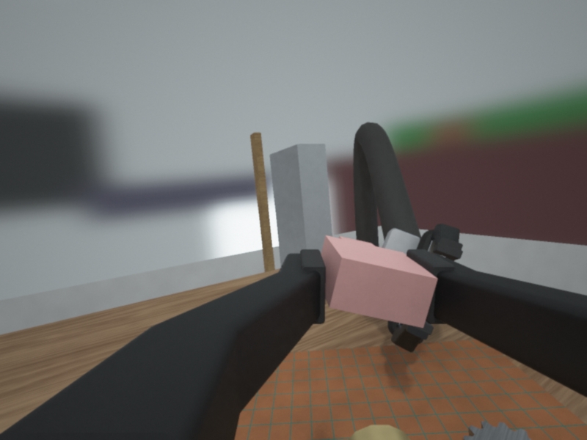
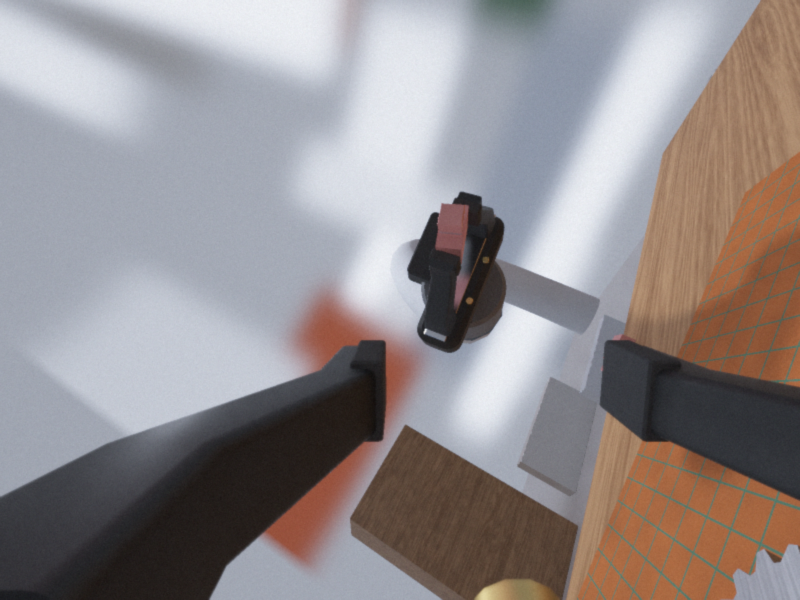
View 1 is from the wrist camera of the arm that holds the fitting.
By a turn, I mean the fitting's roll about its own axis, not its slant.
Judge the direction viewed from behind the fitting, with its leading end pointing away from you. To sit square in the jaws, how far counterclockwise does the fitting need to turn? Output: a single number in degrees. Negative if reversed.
13
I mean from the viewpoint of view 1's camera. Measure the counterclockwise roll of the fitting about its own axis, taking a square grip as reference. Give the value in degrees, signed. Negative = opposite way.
-13
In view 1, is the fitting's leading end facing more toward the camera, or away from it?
away
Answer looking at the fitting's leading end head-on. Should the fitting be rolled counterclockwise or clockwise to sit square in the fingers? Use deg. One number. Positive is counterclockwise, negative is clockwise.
-13
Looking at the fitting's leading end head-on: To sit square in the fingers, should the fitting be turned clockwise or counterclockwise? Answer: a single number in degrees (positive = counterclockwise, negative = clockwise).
-13
